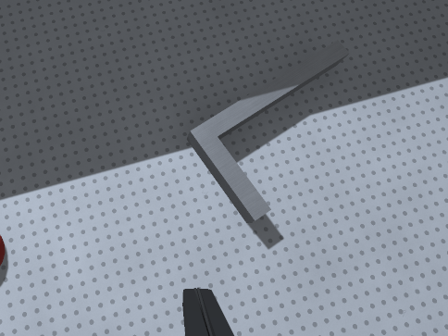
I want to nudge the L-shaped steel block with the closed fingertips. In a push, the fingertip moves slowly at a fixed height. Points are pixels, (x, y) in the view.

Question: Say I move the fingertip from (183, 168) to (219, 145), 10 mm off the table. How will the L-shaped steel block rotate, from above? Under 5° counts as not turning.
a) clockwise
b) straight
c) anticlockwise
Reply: b
